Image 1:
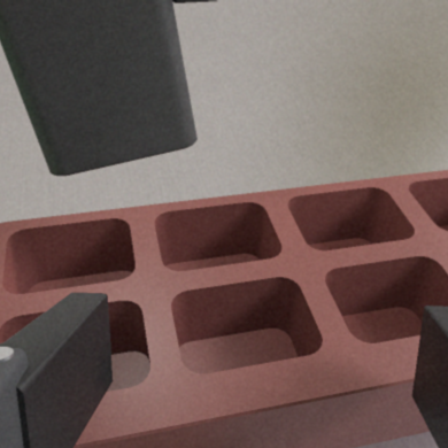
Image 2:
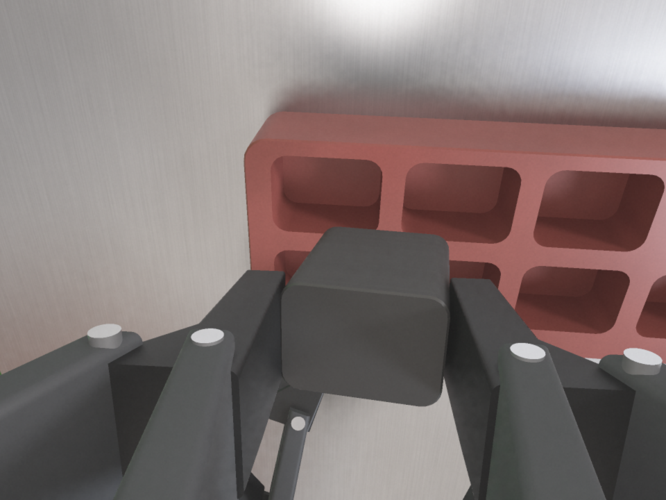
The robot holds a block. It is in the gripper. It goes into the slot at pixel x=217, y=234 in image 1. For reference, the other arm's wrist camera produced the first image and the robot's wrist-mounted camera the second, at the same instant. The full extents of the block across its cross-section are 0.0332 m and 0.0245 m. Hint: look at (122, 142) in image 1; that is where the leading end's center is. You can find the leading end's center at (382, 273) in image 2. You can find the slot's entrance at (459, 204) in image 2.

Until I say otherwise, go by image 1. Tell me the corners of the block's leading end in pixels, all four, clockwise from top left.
(54, 140), (181, 112), (199, 145), (51, 179)
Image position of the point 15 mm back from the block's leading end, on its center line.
(104, 77)
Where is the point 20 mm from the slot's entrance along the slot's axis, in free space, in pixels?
(217, 178)
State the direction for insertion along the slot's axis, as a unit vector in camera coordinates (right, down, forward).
[-0.03, 0.69, 0.72]
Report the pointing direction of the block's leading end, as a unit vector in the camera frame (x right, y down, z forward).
[0.13, 0.79, 0.60]
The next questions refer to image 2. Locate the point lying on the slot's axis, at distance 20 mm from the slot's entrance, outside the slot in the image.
(468, 234)
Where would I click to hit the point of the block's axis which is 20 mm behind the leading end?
(372, 305)
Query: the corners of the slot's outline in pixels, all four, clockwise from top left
(407, 161), (524, 168), (507, 244), (399, 238)
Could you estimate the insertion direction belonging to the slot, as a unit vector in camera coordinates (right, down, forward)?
[0.08, -0.50, 0.86]
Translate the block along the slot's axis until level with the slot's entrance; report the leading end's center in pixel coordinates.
(382, 213)
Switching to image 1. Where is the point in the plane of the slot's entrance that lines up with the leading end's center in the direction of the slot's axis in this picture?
(137, 255)
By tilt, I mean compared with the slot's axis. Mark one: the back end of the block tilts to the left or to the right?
left
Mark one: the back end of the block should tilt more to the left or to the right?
right
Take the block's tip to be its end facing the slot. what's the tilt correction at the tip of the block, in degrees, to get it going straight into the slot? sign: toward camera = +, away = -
-9.4°
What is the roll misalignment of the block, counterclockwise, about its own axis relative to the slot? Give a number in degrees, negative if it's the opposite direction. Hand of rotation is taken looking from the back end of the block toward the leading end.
+1.6
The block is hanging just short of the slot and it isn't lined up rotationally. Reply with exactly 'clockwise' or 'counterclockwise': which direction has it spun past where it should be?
counterclockwise
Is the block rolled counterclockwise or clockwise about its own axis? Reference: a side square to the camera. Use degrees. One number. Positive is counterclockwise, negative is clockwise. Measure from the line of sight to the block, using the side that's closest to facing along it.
-1.2
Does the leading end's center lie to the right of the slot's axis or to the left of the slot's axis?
left
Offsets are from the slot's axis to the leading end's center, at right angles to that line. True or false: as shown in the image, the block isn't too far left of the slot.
False
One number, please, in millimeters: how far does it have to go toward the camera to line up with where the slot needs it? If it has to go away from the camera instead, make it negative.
-8 mm
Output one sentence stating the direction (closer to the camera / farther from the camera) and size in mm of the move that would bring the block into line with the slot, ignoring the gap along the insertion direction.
Move it 8 mm farther from the camera.
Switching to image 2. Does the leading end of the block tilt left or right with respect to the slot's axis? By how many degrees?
4.6° right
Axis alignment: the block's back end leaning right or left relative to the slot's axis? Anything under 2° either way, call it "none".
left
